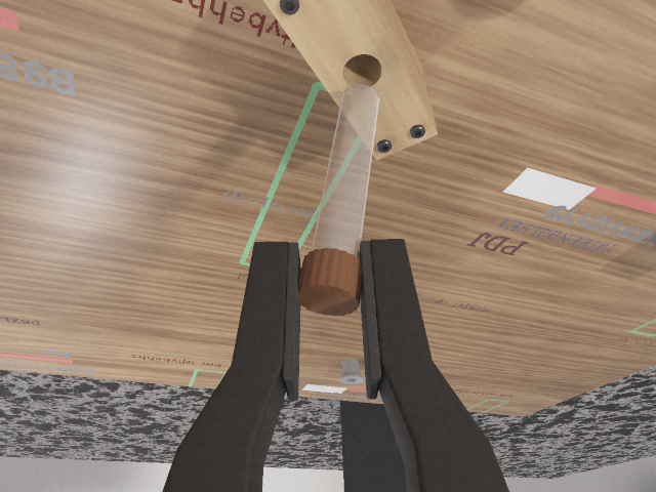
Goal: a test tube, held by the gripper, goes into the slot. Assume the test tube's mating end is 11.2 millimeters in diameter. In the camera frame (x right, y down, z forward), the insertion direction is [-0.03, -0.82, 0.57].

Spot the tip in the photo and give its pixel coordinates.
x=360, y=98
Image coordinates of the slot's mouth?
x=362, y=72
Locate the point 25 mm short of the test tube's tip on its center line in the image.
x=351, y=157
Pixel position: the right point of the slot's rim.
x=381, y=69
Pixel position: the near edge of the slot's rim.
x=360, y=54
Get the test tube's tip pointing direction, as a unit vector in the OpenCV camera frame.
[0.14, -0.81, 0.56]
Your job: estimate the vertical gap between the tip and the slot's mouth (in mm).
6.8
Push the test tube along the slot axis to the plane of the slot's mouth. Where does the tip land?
x=359, y=84
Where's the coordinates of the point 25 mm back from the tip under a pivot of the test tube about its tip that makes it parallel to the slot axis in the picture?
x=367, y=157
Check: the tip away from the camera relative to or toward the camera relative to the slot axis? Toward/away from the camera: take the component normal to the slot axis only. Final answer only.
away
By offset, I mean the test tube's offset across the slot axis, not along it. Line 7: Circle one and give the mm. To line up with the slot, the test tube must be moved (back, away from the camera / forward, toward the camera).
Forward, toward the camera, 4.2 mm
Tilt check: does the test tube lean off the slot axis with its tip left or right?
right
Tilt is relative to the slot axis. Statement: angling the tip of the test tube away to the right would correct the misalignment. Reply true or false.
false
